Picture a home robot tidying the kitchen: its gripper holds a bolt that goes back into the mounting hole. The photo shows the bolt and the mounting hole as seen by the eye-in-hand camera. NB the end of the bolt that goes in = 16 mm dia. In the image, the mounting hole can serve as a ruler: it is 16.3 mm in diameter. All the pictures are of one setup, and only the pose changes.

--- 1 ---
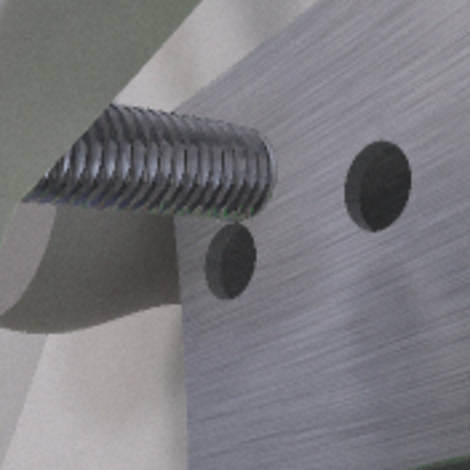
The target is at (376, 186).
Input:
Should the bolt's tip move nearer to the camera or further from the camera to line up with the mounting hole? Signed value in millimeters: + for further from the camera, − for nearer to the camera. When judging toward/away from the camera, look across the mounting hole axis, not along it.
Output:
-4

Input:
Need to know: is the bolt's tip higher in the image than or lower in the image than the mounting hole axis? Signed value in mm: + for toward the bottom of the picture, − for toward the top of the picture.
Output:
5

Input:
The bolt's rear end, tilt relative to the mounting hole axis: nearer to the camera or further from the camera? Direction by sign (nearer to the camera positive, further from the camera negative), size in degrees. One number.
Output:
4.3
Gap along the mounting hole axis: 29 mm

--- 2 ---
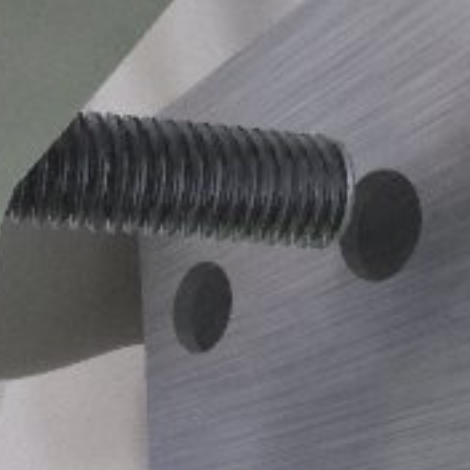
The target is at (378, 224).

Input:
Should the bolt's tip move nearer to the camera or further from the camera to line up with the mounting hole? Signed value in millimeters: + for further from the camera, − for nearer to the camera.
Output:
-2

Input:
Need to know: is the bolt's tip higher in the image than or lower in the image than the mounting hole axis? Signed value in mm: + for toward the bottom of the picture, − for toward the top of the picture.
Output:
-2

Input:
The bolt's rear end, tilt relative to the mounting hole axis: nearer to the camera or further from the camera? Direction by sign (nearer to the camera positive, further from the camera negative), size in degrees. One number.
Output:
-17.1
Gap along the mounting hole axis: 10 mm

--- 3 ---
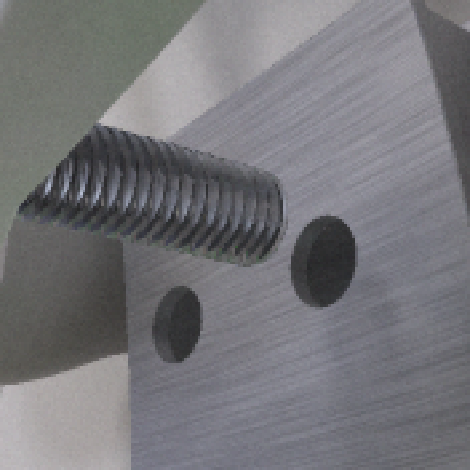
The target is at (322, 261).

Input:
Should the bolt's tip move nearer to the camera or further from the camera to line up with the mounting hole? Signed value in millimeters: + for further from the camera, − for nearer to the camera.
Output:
3

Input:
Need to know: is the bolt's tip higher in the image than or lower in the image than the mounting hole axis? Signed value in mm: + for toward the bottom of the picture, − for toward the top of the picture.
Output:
-4

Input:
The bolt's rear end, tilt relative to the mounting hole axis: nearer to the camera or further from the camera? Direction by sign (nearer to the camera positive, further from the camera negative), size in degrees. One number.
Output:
-0.8
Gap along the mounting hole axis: 22 mm

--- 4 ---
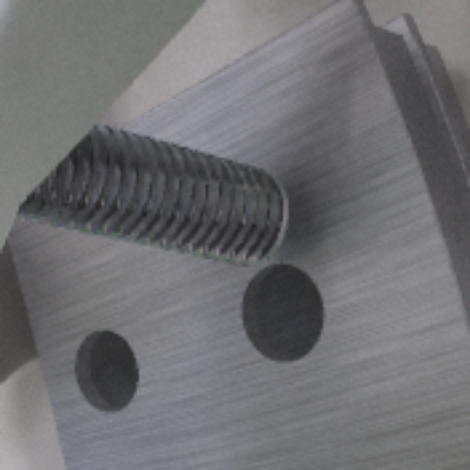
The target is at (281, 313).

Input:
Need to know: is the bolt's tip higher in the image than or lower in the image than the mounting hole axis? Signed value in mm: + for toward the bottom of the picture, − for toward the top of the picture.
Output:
-16

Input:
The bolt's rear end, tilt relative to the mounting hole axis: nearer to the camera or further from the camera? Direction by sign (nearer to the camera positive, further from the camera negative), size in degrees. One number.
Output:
-14.6
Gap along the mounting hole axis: 7 mm

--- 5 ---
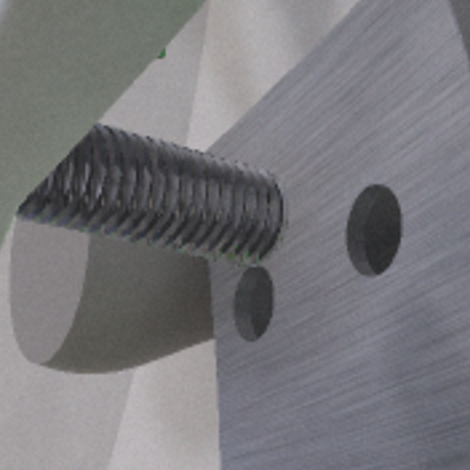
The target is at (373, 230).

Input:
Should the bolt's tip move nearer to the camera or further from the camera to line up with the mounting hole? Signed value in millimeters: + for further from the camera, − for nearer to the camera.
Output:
4

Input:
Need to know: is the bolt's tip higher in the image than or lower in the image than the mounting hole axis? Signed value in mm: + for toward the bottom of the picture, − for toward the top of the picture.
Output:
1

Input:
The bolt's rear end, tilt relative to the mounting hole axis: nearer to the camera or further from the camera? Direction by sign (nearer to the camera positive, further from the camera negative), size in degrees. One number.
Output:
9.9
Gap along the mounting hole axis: 28 mm

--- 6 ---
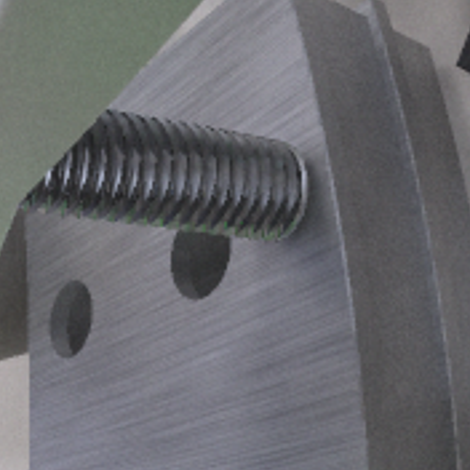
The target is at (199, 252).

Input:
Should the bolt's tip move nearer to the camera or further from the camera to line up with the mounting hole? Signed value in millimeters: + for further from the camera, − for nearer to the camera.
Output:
18

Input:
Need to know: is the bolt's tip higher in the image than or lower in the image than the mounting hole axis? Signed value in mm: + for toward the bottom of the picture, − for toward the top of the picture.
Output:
-13

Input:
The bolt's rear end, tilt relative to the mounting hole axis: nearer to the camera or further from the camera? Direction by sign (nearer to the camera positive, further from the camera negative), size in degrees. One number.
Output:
-4.6
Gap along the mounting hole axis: 1 mm

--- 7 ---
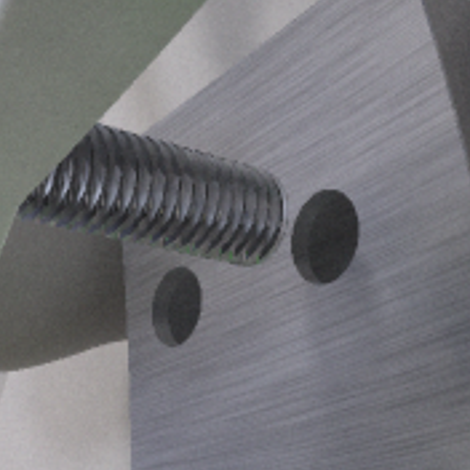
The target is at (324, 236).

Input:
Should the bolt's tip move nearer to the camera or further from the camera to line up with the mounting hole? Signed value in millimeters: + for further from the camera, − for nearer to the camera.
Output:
0

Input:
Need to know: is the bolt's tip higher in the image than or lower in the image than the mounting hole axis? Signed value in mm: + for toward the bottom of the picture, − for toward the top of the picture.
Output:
0

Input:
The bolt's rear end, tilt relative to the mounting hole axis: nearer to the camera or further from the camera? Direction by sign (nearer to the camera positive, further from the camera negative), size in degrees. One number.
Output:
0.0
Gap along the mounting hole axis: 16 mm

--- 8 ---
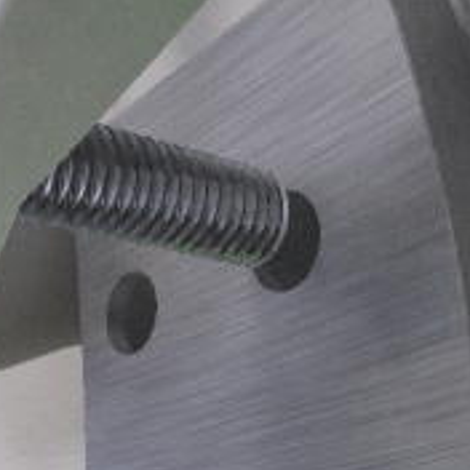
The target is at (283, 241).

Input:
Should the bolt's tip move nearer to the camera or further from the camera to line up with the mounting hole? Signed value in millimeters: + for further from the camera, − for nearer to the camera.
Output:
-3

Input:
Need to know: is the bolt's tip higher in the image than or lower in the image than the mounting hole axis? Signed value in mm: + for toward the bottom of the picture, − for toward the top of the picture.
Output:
-2

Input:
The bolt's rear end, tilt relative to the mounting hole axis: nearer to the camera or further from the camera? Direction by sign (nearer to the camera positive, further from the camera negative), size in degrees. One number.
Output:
-1.3
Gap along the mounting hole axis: 4 mm
